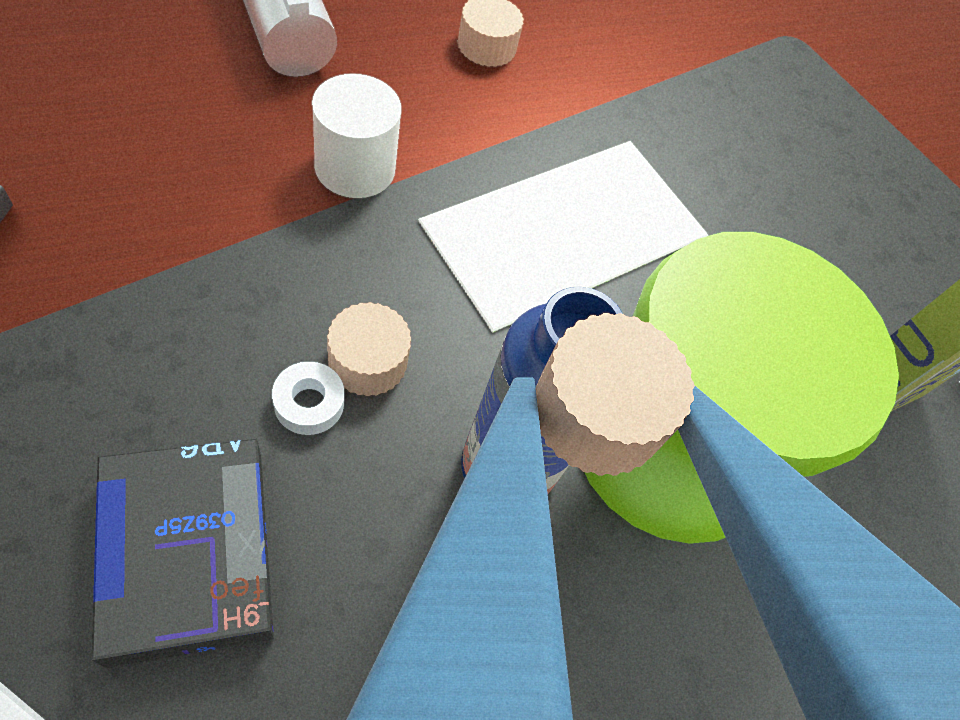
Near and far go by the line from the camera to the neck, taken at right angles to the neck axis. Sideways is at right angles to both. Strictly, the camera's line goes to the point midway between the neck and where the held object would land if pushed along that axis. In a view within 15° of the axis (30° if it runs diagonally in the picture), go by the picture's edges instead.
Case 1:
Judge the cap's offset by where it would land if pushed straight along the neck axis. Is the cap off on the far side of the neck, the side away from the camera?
No
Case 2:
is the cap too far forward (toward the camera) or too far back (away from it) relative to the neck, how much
too far forward, 24 mm
